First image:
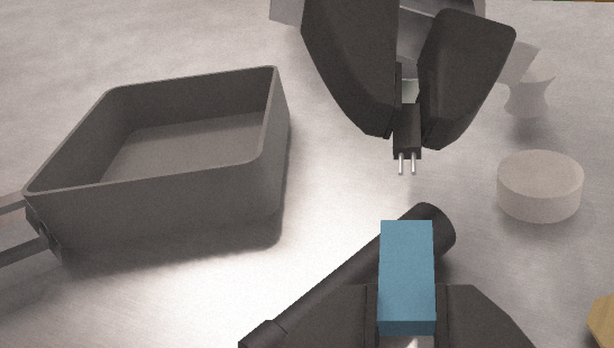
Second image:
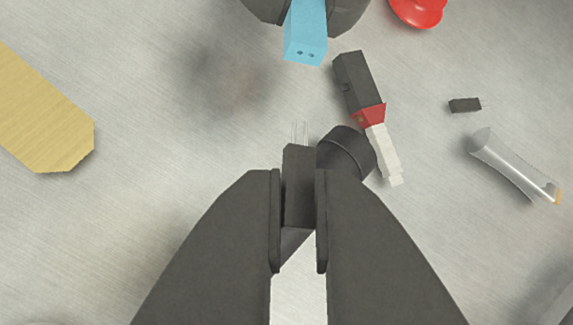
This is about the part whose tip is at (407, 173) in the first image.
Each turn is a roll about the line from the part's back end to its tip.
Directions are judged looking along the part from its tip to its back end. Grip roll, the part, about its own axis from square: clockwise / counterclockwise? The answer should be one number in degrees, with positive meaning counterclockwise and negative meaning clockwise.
20

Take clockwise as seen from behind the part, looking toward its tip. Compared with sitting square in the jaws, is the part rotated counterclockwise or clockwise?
clockwise

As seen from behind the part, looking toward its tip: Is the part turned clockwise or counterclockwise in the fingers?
clockwise
